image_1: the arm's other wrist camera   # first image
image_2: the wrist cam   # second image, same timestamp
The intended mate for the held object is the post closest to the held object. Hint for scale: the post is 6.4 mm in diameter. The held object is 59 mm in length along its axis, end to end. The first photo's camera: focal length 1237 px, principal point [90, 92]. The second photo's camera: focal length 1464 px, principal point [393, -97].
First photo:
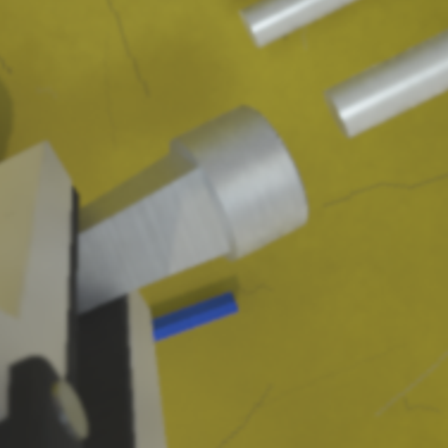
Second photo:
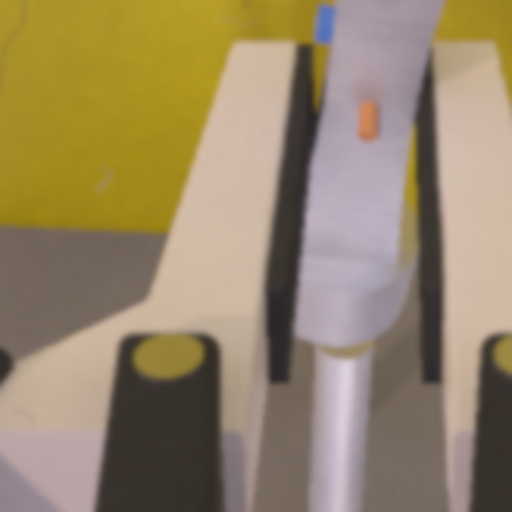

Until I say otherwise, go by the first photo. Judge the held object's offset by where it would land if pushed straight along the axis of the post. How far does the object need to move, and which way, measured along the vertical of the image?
1.9 mm toward the top
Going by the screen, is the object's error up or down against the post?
The error is down on the screen.
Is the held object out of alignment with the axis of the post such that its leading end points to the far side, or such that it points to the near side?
Far side
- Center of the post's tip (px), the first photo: [335, 114]
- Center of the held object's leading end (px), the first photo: [272, 164]
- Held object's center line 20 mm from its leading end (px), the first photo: [124, 239]
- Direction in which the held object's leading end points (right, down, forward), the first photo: [0.89, -0.42, 0.19]
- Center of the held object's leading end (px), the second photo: [334, 283]
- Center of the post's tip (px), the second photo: [344, 338]
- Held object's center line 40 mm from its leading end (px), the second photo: [381, 24]
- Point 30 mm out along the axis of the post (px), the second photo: [357, 125]
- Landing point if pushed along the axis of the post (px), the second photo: [330, 346]
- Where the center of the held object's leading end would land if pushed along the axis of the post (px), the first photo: [344, 129]
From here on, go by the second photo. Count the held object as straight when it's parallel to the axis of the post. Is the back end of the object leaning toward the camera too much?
Yes
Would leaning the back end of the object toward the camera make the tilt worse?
Yes
